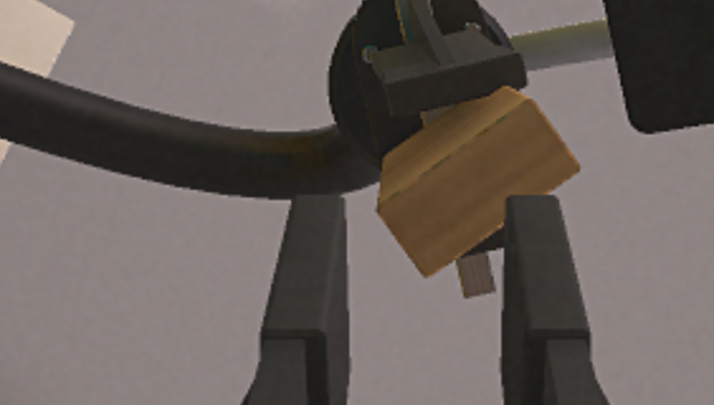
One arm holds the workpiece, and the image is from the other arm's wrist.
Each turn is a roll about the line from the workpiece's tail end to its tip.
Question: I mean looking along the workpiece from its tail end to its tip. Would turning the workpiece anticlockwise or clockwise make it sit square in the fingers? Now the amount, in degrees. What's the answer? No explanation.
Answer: 22° anticlockwise
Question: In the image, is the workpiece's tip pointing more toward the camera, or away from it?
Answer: Toward
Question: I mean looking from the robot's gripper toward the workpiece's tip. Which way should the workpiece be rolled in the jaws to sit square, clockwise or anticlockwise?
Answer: Anticlockwise
